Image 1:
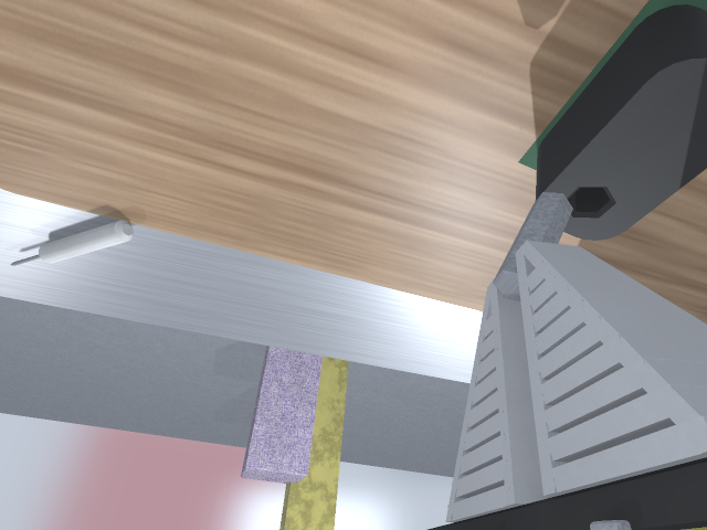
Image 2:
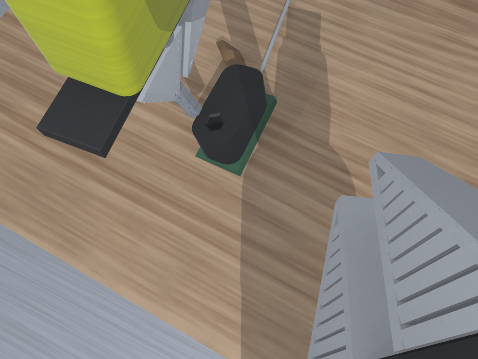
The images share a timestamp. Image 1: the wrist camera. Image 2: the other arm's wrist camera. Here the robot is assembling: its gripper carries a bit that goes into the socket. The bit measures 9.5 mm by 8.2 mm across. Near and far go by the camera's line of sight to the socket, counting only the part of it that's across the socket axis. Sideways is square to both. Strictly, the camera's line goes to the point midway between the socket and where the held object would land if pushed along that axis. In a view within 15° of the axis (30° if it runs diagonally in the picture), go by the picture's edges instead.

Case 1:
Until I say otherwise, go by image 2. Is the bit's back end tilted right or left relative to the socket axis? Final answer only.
left
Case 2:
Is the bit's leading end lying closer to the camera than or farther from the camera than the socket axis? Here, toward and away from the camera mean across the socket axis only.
farther
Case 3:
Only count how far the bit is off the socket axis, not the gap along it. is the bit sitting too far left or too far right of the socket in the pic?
too far left
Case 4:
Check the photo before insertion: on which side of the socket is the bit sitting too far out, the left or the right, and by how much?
The left, 7 mm
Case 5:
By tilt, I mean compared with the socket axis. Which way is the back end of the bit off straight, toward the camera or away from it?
Away from the camera, by 12°.
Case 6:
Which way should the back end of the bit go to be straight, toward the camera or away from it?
Toward the camera, by 12°.
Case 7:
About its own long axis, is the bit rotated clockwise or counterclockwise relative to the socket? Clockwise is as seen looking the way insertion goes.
counterclockwise
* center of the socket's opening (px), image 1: [589, 202]
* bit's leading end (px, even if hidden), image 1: [553, 205]
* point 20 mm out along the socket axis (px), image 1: [592, 261]
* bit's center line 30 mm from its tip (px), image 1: [515, 284]
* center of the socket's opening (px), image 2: [214, 122]
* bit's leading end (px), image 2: [195, 111]
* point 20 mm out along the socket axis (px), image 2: [204, 99]
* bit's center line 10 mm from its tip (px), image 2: [184, 99]
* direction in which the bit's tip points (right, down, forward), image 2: [0.43, 0.46, 0.78]
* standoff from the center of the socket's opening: 6 mm
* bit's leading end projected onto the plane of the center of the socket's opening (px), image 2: [198, 118]
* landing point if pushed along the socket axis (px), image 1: [553, 189]
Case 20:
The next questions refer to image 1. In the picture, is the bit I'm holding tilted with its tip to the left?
No
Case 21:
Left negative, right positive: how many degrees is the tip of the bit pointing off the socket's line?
14°
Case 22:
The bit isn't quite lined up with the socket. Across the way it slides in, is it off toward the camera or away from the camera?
toward
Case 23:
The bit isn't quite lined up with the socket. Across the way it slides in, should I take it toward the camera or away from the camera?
away
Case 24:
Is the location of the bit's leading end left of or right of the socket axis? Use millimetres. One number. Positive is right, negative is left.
-8
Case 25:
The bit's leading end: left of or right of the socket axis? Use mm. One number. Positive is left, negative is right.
8
